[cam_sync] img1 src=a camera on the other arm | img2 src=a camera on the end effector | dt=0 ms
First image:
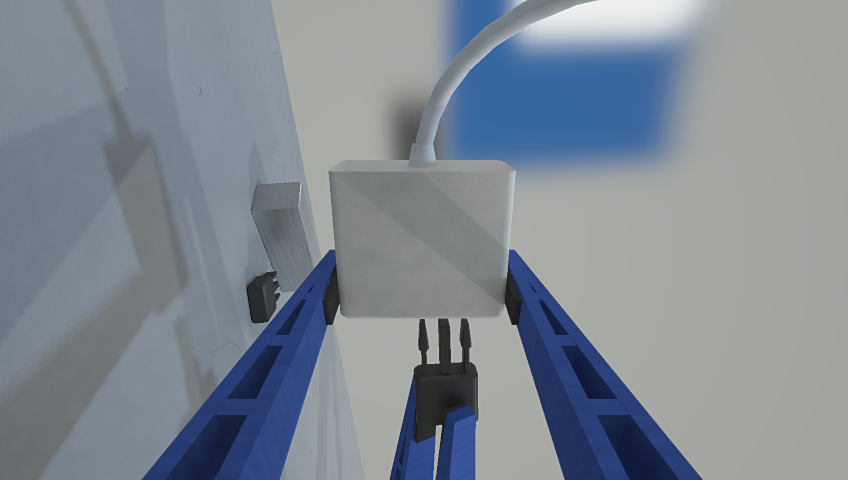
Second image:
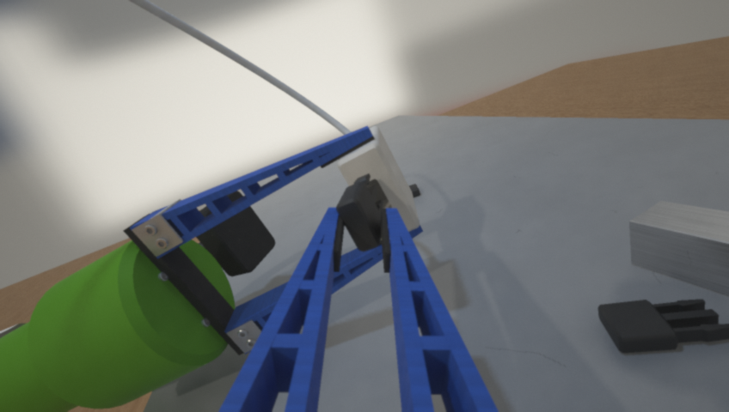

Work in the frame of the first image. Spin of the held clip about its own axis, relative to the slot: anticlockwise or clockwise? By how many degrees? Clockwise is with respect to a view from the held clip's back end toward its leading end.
2° clockwise
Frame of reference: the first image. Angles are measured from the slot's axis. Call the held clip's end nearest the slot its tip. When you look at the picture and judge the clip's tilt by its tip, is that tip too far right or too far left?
The tip is too far left.
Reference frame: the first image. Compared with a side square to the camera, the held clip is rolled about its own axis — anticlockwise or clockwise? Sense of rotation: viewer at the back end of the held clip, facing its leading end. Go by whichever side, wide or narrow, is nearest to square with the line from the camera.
clockwise
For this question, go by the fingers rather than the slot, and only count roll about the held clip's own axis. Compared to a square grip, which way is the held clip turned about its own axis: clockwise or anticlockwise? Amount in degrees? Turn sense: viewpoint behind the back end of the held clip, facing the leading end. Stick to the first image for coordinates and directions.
27° anticlockwise
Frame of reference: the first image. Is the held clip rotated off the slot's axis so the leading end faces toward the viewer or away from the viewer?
away
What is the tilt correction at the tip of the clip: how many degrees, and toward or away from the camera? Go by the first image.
5° toward the camera
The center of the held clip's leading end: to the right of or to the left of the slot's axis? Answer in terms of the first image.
right
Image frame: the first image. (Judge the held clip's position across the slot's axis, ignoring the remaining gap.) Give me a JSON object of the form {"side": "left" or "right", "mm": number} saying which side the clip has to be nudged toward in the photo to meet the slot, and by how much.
{"side": "left", "mm": 7.0}
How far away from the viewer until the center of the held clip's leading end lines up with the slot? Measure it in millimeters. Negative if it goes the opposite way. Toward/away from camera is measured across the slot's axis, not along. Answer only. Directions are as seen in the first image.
0.2
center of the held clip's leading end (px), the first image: (443, 321)
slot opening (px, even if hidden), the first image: (422, 305)
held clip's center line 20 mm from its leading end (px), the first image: (445, 375)
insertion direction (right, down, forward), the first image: [0.00, -0.94, -0.34]
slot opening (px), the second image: (378, 197)
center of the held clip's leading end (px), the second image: (370, 190)
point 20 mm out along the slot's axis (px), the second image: (378, 215)
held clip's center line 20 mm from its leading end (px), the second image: (364, 208)
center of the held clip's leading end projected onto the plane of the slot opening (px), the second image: (370, 186)
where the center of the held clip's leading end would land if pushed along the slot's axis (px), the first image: (444, 305)
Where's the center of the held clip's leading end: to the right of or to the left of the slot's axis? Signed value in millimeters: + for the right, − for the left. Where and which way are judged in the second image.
-3.7
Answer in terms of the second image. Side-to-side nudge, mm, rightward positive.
3.7 mm
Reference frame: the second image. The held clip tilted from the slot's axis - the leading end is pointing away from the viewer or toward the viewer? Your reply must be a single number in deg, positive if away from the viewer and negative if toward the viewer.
0
